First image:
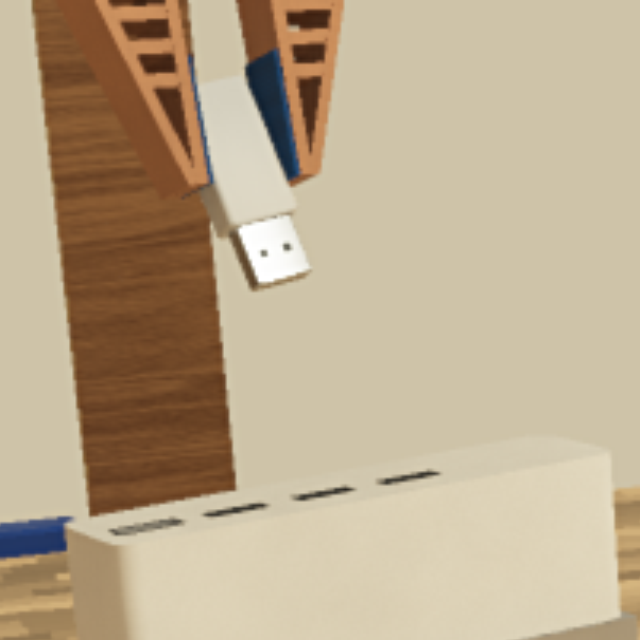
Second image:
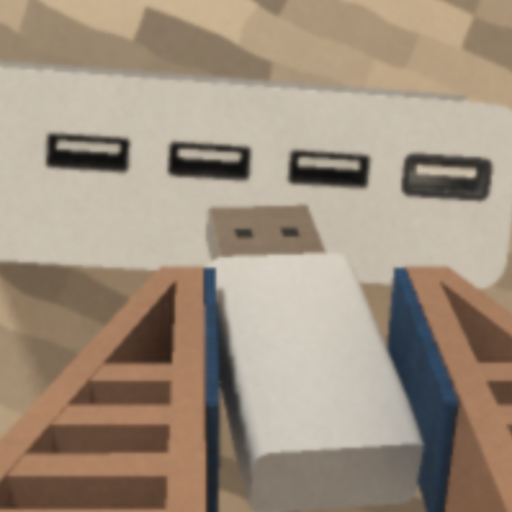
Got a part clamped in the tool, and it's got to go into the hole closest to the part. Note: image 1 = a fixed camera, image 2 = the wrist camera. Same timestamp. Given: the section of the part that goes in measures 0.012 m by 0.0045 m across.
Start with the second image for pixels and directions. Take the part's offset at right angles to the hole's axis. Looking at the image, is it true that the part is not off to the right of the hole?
No

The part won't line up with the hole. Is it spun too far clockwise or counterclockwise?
It's spun 4° too far counterclockwise.

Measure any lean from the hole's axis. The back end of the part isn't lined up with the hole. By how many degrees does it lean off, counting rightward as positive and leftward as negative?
+5°

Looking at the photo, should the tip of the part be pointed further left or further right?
It should be pointed further right.

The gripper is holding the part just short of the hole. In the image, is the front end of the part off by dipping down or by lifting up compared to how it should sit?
up

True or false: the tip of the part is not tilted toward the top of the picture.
False

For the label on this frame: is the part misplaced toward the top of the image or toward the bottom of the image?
Bottom
